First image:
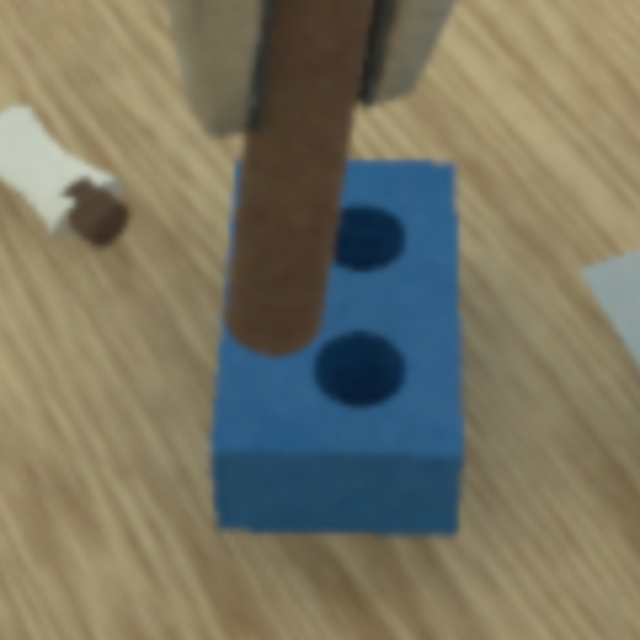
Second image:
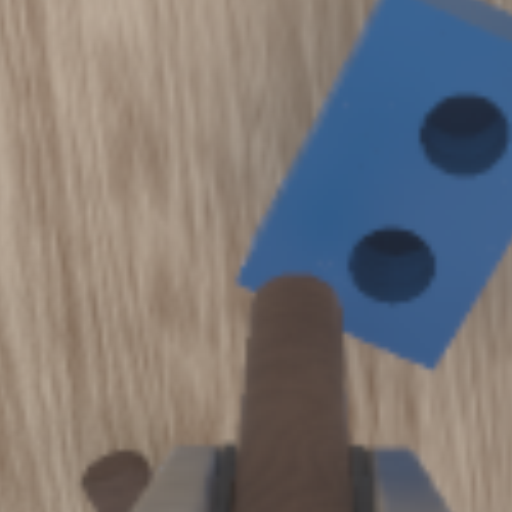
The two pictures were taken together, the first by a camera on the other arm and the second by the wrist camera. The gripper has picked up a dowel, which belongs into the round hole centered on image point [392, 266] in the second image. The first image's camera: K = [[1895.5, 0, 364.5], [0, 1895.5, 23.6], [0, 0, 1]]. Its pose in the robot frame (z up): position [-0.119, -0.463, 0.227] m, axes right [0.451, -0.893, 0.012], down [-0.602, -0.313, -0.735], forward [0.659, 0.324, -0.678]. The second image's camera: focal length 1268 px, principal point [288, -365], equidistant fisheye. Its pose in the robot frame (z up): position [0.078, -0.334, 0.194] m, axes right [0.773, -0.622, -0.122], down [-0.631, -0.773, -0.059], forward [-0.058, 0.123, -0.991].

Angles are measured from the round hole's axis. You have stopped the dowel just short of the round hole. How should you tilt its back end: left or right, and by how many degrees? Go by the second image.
Left, 6°

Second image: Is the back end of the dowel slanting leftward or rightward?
It slants rightward.

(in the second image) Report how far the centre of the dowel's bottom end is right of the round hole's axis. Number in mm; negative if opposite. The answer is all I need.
-12.2

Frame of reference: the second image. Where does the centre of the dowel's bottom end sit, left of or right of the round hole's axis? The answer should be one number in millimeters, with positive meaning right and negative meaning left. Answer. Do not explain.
-12.2
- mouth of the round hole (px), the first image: [359, 368]
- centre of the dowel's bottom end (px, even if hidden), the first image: [272, 324]
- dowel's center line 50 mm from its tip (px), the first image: [311, 31]
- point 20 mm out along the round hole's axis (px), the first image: [361, 273]
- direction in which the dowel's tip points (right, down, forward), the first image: [-0.12, 0.75, 0.65]
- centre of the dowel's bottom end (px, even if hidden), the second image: [295, 308]
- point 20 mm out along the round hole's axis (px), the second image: [384, 327]
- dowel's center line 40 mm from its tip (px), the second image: [293, 471]
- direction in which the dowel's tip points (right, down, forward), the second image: [0.01, 0.05, 1.00]
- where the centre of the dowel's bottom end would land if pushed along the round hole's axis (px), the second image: [308, 262]
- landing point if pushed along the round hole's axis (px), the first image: [275, 398]

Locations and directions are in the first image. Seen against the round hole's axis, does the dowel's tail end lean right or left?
right

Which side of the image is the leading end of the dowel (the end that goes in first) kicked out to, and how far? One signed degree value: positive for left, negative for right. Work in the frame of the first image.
6°

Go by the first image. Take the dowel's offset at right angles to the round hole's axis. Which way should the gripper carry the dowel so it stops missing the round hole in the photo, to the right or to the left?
It should carry it to the right.

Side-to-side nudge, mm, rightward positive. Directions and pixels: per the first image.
11.4 mm
